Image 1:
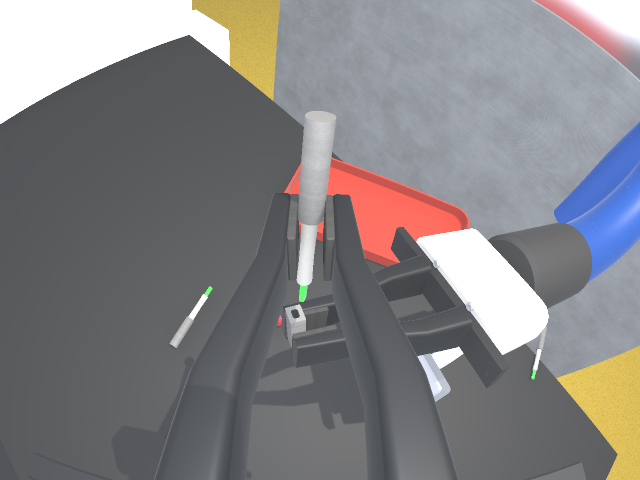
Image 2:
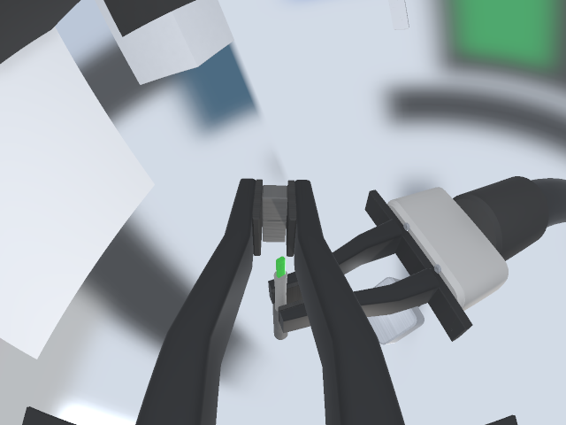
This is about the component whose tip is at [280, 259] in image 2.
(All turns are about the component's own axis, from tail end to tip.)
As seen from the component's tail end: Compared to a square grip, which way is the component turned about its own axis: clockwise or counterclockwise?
Clockwise
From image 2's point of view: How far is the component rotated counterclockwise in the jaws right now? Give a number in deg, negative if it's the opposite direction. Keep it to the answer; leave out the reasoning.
18.0
